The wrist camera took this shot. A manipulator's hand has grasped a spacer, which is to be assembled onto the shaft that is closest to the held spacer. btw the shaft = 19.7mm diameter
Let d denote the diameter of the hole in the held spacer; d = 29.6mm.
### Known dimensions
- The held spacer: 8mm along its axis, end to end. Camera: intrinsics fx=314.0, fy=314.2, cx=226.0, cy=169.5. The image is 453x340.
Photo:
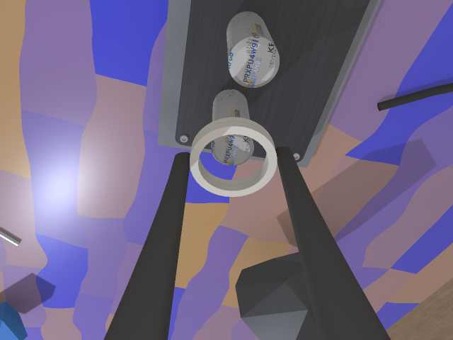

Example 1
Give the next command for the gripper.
It's lined up and straight, so guide it straight on.

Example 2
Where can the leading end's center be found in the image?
(232, 154)

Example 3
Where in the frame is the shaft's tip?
(232, 151)

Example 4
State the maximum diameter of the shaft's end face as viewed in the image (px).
34

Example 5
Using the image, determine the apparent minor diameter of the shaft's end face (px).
29

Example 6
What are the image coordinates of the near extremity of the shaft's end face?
(231, 136)

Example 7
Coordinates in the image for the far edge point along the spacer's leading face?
(234, 185)

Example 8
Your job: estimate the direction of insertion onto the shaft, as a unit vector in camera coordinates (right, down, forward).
[-0.01, -0.61, 0.79]

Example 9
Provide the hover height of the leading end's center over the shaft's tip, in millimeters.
4.3

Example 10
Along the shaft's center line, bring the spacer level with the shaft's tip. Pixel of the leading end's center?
(232, 148)

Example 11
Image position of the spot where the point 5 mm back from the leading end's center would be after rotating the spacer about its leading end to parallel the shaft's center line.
(233, 160)
